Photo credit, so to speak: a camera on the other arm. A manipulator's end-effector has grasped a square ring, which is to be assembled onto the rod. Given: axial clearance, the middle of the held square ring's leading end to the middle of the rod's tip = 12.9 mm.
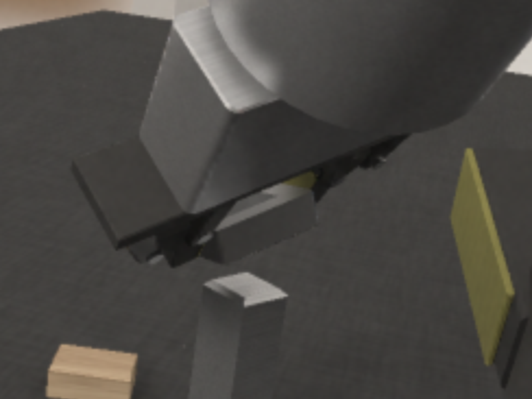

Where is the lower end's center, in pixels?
(243, 235)
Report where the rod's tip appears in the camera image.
(246, 284)
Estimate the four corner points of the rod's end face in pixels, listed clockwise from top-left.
(212, 279), (247, 272), (280, 289), (245, 297)
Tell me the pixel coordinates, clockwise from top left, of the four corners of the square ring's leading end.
(169, 246), (260, 208), (321, 224), (224, 266)
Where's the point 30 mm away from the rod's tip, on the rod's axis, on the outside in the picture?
(260, 187)
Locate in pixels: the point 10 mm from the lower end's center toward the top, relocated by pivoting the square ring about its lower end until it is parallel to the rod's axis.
(248, 203)
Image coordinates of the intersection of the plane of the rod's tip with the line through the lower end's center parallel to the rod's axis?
(238, 275)
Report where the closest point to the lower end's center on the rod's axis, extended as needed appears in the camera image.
(252, 243)
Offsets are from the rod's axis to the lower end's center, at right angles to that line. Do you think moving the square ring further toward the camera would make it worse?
No
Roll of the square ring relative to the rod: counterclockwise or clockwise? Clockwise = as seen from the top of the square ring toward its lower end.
Clockwise
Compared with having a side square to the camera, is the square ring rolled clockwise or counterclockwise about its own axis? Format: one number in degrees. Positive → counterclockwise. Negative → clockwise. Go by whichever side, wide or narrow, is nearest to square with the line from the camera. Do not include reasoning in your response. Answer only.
28
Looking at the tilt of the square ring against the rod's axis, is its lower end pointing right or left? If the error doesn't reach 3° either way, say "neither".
Right
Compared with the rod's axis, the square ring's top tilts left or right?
Left
